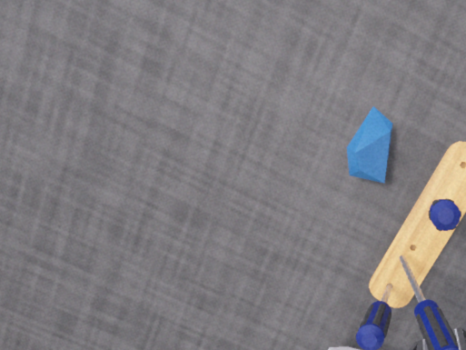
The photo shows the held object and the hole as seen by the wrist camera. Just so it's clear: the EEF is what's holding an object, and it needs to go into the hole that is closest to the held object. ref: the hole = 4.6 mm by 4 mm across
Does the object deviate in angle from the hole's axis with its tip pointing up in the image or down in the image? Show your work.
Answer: Tip at (401, 257)
50 mm back along its center line: (419, 294)
If it were straight, that would be at (396, 272)
The difference has a component of 23.8 px down in the image
At about 1.79 px/mm, that's 23.8 / 1.79 = 13.3 mm
Its back end leans asin(13.3 / 50) = 15° that way, so its tip points up in the image
=> Up
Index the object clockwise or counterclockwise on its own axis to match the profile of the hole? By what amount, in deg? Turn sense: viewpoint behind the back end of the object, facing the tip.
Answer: Hard to tell from this view: probably between 14° counterclockwise and 55° counterclockwise. A closer look or another angle would help.
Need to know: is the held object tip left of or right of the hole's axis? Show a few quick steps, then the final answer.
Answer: Tip at (401, 257), hole at (413, 247)
Gap along the axis ≈ 17.1 mm
Pushed straight in, it lands at (403, 253)
Its miss has a component of 10.0 px left
Scale that way ≈ 1.42 px/mm
Offset = 10.0 / 1.42 = 7.0 mm
=> Left
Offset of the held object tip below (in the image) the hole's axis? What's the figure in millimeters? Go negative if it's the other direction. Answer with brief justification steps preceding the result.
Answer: Tip at (401, 257), hole at (413, 247)
Gap along the axis ≈ 17.1 mm
Pushed straight in, it lands at (403, 253)
Its miss has a component of 5.8 px down in the image
Scale that way ≈ 1.41 px/mm
Offset = 5.8 / 1.41 = 4.1 mm
=> 4.1
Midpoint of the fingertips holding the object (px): (440, 337)
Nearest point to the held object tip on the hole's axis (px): (412, 251)
